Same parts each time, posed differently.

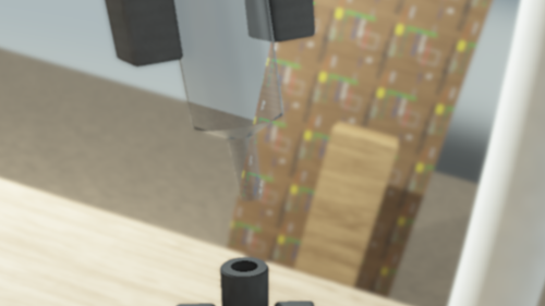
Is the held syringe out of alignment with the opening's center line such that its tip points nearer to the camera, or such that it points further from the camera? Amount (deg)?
Nearer, 3°
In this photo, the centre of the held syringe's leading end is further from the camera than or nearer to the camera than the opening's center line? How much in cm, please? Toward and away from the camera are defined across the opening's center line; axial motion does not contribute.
Nearer, 0.38 cm
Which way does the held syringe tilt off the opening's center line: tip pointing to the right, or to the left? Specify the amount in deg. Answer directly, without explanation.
Right, 8°
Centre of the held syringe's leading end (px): [251, 197]
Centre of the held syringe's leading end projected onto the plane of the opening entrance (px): [252, 273]

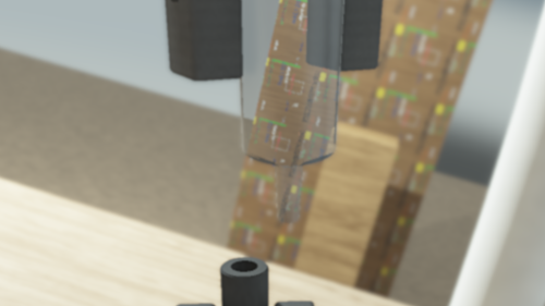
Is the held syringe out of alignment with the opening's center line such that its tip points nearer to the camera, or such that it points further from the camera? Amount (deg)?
Further, 9°
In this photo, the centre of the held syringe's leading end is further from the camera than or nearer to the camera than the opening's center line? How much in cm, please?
Nearer, 0.46 cm
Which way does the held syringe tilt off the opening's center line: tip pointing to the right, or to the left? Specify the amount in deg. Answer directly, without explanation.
Right, 1°
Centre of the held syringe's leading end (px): [288, 218]
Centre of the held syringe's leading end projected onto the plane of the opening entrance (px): [287, 275]
